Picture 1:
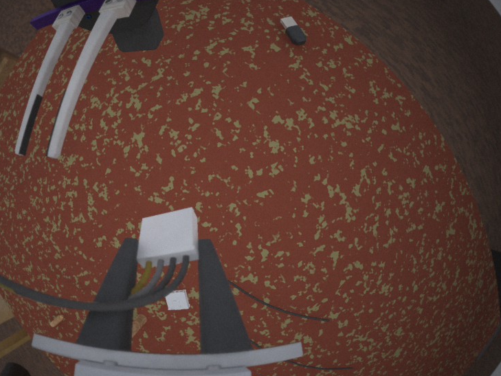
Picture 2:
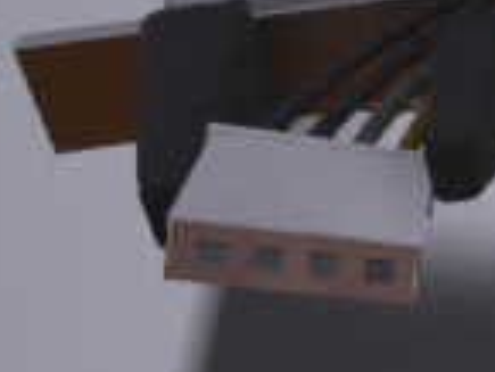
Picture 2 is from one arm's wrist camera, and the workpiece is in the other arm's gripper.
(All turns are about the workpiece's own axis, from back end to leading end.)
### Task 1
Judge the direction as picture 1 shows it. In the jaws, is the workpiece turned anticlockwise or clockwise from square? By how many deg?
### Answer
anticlockwise, 20°
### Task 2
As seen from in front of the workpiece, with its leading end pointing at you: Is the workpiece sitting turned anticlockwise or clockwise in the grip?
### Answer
clockwise
